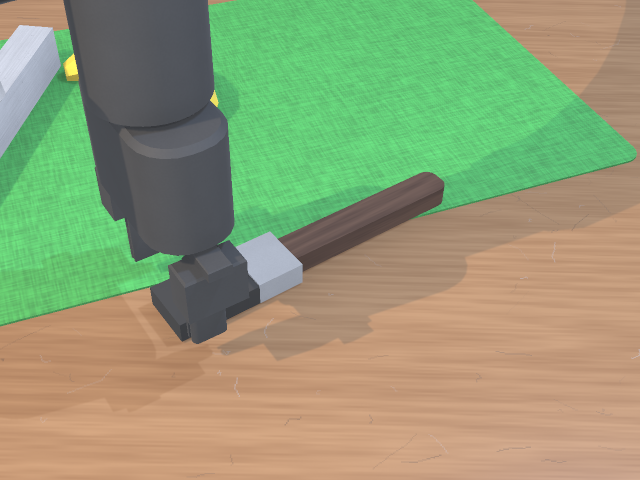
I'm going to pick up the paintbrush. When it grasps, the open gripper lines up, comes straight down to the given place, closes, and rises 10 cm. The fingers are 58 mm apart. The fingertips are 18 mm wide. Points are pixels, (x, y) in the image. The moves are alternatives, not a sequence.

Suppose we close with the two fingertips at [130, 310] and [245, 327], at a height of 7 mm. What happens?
It slips out as the fingers close.

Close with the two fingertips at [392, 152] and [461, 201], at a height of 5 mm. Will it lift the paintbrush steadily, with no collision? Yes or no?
Yes

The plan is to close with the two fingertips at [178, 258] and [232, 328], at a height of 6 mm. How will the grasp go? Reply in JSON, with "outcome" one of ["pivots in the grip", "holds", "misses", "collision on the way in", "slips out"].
{"outcome": "holds"}

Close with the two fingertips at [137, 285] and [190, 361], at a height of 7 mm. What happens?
It's held firmly, and lifts cleanly.

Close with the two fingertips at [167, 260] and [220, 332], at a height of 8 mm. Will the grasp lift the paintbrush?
Yes.

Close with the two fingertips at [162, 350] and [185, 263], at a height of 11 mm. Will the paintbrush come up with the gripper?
No

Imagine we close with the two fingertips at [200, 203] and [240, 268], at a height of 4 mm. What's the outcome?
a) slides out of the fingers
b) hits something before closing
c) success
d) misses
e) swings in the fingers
b

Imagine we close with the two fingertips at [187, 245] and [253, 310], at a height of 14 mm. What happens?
The fingers miss it, and close on air.

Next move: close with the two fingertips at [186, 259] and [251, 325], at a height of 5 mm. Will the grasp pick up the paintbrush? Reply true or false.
true

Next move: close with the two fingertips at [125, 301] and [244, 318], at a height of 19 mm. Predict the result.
The fingers miss it, and close on air.
